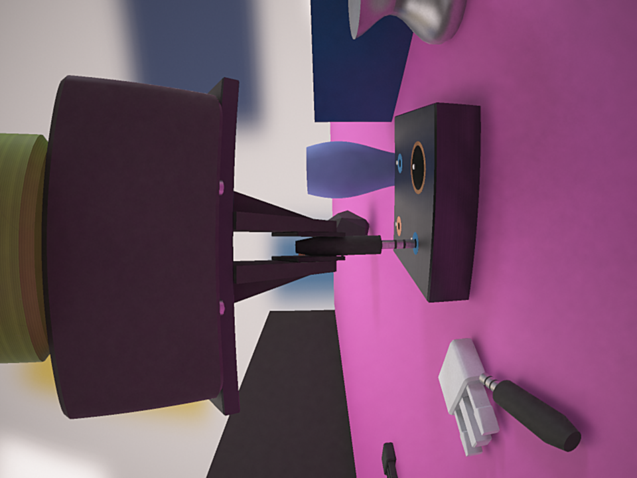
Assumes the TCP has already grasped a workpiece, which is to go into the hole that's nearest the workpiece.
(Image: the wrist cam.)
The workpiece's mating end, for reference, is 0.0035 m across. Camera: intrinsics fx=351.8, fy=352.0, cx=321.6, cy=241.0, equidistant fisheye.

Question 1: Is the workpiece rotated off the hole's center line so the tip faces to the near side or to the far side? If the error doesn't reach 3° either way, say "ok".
ok
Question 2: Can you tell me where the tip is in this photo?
(415, 243)
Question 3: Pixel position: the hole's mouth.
(415, 243)
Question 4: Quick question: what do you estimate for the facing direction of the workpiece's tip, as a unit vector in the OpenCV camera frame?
[1.00, -0.03, 0.00]
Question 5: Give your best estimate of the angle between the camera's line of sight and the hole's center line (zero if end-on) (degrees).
75
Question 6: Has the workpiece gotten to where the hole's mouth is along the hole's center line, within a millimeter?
Yes
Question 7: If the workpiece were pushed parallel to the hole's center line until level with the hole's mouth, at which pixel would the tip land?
(415, 243)
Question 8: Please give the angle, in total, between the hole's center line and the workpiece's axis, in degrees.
0
